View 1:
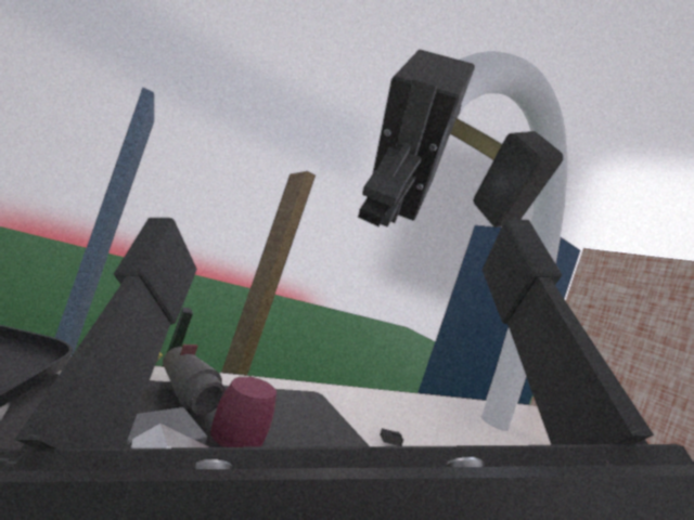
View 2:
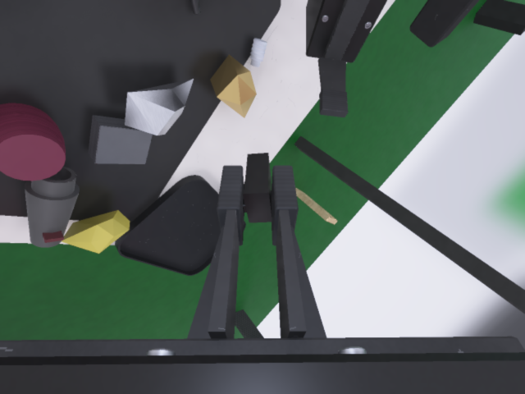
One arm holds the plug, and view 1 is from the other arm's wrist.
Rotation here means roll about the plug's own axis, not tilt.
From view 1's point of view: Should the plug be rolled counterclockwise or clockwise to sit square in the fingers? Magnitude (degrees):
Counterclockwise, 6°
